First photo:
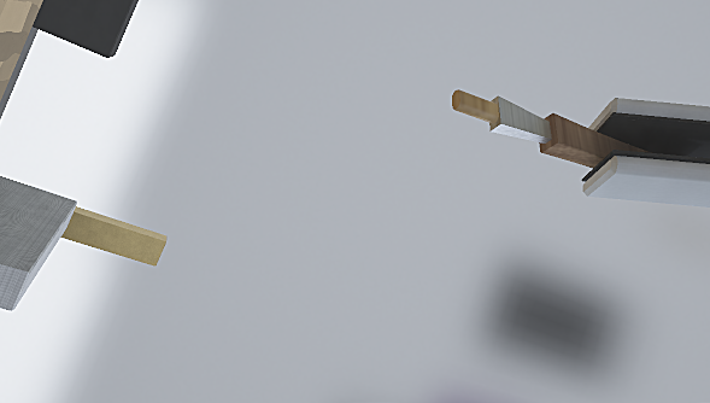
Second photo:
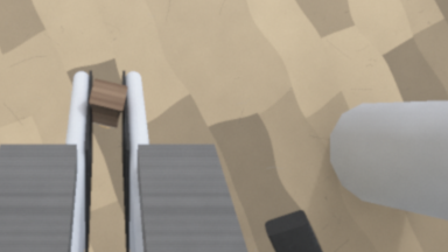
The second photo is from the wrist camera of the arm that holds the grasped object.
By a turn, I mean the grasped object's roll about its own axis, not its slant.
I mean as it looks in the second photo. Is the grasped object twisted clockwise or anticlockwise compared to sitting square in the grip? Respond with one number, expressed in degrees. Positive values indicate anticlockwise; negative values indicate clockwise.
-13
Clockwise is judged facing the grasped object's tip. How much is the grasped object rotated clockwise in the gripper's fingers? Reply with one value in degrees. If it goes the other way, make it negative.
-13
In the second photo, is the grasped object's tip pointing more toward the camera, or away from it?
Away
